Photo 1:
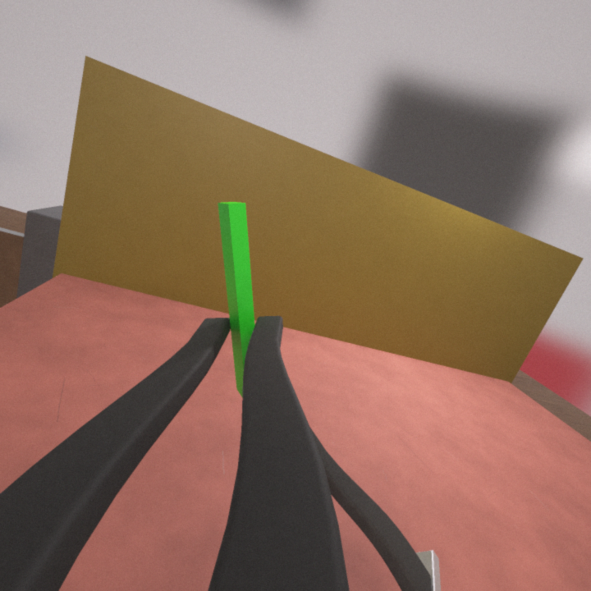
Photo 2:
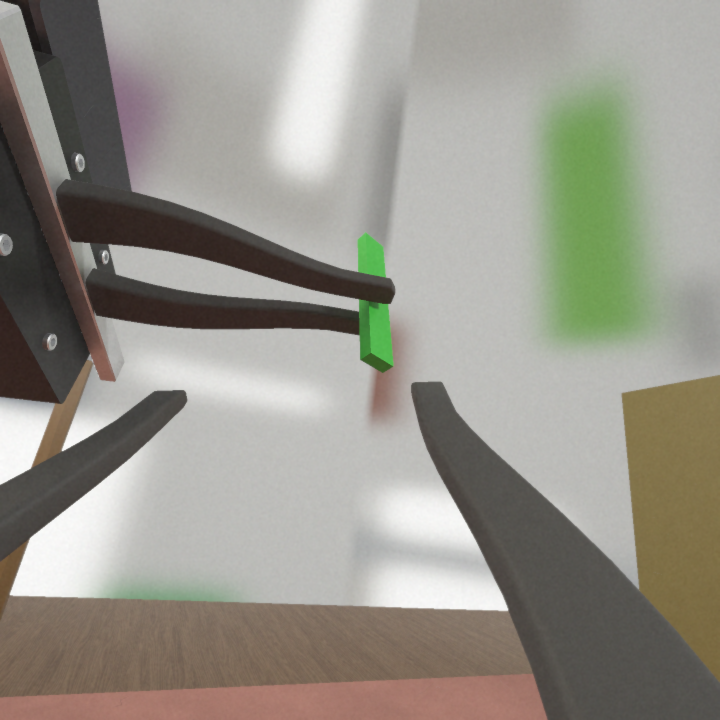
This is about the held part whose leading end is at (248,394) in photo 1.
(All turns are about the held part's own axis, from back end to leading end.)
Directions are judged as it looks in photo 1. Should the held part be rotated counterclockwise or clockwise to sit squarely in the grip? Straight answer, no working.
Clockwise
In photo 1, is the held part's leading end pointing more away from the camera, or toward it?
Away
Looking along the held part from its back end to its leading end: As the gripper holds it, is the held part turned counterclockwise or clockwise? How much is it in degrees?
Counterclockwise, 29°
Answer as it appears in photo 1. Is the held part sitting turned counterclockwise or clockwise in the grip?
Counterclockwise
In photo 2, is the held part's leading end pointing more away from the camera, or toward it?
Toward
